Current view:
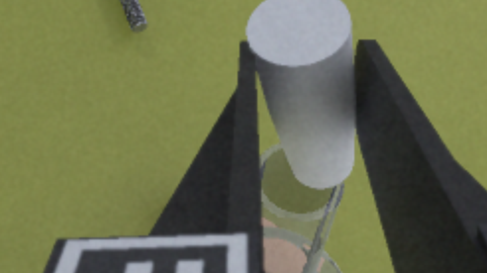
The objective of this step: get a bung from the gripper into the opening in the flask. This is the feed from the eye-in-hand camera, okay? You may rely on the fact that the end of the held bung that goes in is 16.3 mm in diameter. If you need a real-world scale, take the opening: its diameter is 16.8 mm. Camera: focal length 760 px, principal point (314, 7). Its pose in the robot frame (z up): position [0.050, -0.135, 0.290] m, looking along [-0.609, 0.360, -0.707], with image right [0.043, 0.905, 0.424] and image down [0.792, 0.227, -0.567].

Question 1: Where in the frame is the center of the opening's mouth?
(298, 178)

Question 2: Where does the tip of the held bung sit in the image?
(322, 160)

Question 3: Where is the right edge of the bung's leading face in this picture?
(353, 165)

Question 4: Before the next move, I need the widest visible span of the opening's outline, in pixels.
78 px

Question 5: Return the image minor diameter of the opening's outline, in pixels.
66 px

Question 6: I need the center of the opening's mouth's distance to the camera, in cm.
16.7 cm

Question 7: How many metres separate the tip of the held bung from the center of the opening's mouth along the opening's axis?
0.0115 m

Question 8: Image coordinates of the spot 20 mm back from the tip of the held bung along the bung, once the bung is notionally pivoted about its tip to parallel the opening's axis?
(340, 98)

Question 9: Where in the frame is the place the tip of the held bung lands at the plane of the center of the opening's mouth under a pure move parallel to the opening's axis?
(313, 191)

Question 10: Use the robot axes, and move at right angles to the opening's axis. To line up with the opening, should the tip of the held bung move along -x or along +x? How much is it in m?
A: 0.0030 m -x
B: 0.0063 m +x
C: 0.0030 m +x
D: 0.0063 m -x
A

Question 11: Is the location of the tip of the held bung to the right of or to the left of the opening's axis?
Right

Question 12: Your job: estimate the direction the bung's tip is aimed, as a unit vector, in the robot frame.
[0.12, 0.51, -0.85]

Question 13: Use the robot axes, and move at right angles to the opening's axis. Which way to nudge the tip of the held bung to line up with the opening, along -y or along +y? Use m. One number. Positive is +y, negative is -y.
-0.0028

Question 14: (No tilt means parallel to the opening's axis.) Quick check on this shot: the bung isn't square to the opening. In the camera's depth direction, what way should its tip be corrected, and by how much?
Toward the camera, 5°

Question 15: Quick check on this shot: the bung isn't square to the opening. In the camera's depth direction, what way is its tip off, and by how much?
Away from the camera, 5°

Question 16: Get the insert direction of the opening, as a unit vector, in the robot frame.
[0.14, 0.26, -0.95]

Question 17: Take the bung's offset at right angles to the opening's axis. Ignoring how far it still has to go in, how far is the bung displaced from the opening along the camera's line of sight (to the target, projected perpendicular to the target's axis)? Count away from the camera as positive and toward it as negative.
-2.1 mm

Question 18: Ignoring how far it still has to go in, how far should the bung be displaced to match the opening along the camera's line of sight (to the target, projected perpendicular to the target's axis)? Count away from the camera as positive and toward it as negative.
+2.1 mm

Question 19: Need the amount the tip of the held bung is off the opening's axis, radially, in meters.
0.0043 m
